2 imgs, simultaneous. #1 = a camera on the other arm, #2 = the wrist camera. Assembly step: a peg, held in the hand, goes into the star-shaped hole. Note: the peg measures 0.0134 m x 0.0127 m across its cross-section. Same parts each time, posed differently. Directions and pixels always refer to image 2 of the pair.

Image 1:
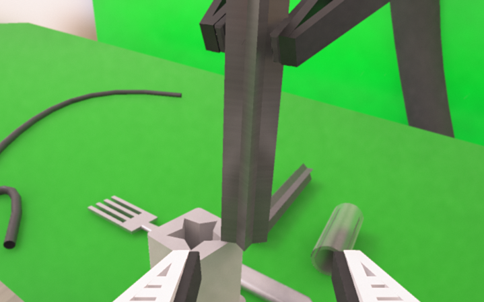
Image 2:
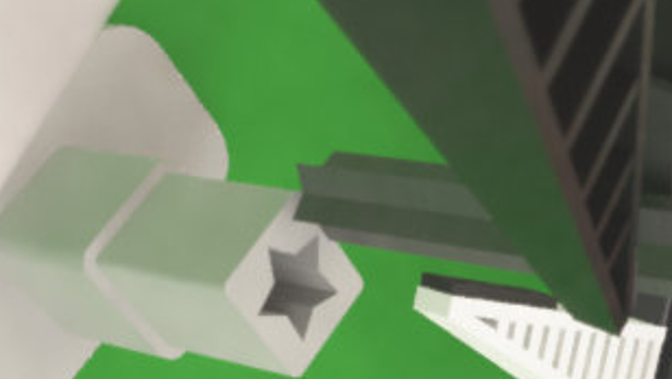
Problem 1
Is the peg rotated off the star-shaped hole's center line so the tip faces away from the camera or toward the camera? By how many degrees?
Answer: 0.0°
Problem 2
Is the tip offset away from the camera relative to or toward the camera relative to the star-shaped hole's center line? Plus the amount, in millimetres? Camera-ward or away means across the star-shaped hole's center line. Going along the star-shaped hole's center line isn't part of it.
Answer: 1.8 mm away
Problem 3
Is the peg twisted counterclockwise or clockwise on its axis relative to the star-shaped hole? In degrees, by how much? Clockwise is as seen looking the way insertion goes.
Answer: 5.6° counterclockwise
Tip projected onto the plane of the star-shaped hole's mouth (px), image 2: [318, 194]

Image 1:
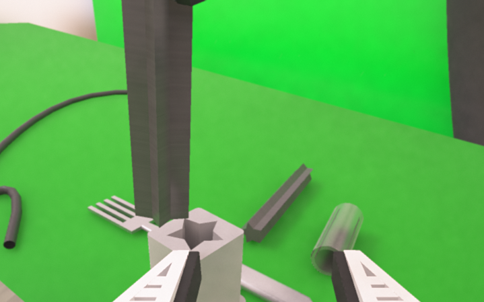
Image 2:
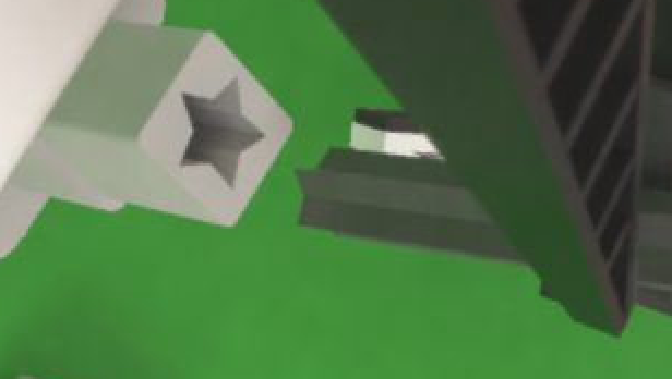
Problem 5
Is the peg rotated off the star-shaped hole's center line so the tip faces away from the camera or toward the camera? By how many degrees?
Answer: 1.2° toward
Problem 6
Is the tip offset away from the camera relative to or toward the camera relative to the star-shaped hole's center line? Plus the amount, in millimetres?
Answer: 10.1 mm away
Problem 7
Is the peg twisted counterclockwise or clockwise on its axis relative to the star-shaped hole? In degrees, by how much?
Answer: 6.6° counterclockwise
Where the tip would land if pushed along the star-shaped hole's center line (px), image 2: [267, 181]

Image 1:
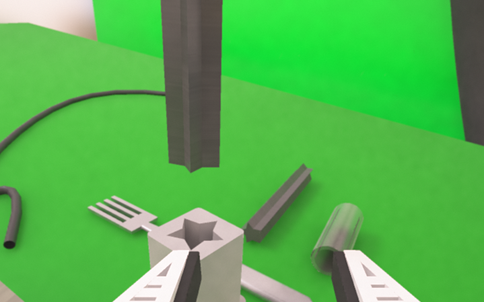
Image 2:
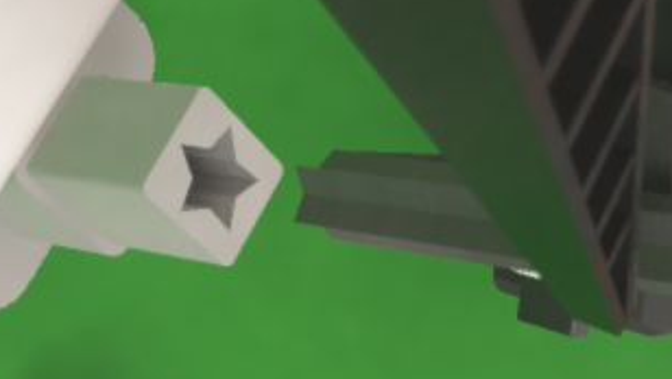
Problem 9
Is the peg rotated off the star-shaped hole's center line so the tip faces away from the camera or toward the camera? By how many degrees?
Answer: 0.0°
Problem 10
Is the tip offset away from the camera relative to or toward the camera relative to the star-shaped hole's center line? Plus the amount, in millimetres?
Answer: 0.0 mm
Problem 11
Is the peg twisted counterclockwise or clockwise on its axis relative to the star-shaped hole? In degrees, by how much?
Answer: 0.0°
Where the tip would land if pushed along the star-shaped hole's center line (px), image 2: [216, 178]

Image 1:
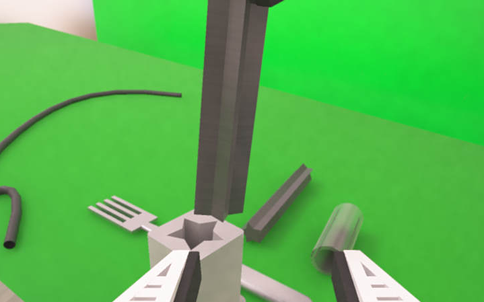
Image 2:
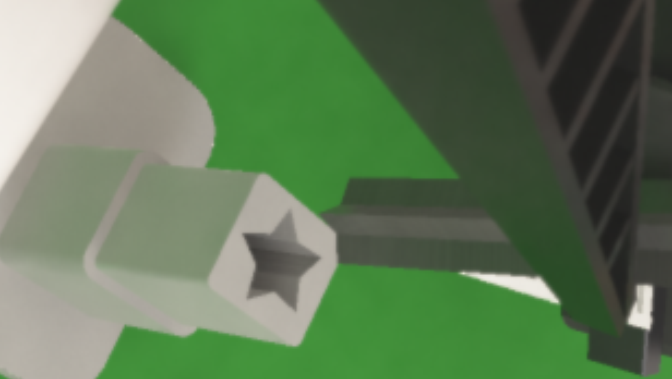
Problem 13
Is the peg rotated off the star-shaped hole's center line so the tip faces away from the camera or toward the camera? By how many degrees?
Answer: 4.7° away
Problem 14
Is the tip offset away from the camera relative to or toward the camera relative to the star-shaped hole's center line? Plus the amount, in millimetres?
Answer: 3.9 mm away
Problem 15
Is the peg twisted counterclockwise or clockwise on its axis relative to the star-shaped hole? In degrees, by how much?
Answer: 19.8° counterclockwise
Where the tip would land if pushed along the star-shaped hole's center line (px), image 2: [302, 217]
